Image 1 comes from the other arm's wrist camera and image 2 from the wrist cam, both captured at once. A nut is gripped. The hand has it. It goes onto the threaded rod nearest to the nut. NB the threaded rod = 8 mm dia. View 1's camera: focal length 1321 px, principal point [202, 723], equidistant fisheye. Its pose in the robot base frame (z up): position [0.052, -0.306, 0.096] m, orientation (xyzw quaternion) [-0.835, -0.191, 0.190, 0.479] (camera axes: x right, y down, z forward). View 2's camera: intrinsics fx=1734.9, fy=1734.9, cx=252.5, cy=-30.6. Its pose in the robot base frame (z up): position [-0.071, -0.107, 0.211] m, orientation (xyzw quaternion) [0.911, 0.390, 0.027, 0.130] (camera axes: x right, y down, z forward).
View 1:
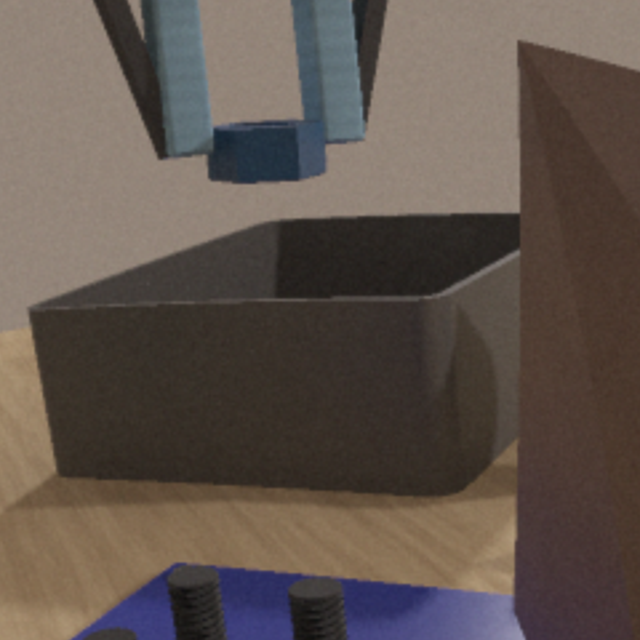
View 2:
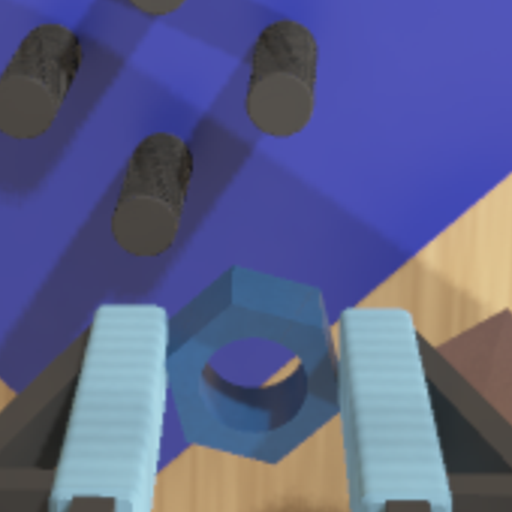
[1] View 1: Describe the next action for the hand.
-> Tilt the nut's rear end 3° left, pivoting on its leading end. Shift the nut 0.7 mm farther from the camera. Then push it straight on.
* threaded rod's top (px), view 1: [314, 587]
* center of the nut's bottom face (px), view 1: [267, 177]
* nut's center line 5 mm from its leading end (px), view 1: [265, 138]
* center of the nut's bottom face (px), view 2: [254, 342]
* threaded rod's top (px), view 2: [279, 105]
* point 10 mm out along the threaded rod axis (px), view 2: [276, 136]
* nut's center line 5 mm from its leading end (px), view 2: [253, 373]
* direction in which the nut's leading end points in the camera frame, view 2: [0.00, -0.30, 0.95]
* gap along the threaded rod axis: 56.5 mm
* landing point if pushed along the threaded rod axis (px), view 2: [279, 111]
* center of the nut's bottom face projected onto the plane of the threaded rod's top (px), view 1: [316, 589]
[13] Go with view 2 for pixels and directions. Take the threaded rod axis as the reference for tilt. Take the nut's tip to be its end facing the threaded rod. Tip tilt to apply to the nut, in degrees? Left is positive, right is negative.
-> -3°
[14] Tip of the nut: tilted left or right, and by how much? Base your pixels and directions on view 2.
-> Left by 3°
